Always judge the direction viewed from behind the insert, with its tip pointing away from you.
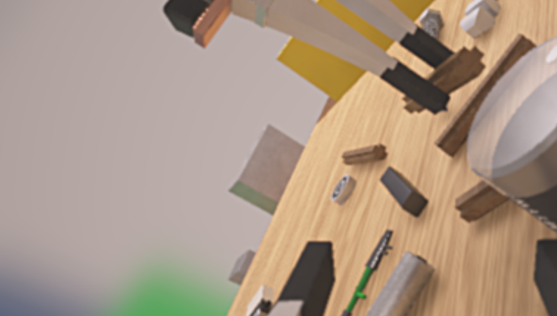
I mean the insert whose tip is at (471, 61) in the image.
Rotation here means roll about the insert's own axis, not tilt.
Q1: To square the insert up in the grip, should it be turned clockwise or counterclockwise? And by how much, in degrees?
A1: clockwise, 7°
